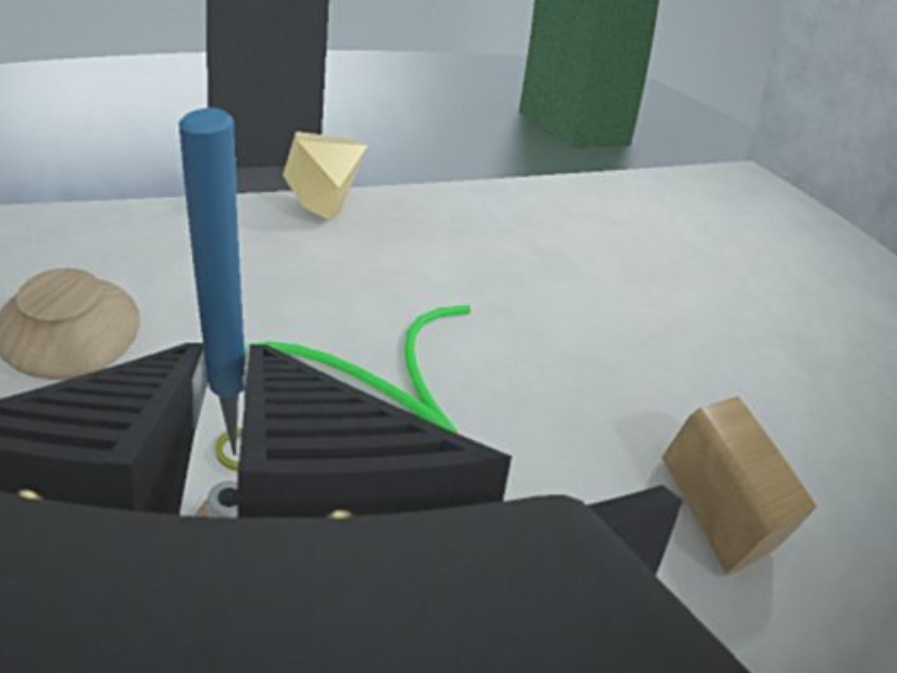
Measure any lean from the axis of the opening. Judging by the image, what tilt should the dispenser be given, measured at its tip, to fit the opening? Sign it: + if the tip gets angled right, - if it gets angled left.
-2°

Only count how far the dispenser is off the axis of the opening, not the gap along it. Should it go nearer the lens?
Yes

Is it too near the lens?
No

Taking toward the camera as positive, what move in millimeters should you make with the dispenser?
1.1 mm

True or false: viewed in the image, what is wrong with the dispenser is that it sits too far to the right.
True

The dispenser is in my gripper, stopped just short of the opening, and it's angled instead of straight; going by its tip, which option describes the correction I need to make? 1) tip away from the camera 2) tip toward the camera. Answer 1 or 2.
2
